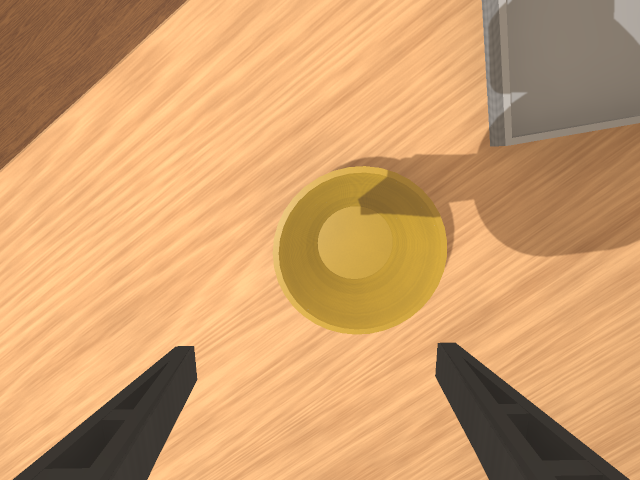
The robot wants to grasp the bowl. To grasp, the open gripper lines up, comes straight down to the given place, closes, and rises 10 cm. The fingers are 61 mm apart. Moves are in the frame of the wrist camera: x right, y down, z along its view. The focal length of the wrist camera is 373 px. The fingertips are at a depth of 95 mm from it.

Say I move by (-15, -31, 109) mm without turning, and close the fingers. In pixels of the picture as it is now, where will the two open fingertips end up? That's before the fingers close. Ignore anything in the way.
(234, 240) and (346, 239)

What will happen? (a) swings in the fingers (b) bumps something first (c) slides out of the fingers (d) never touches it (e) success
d
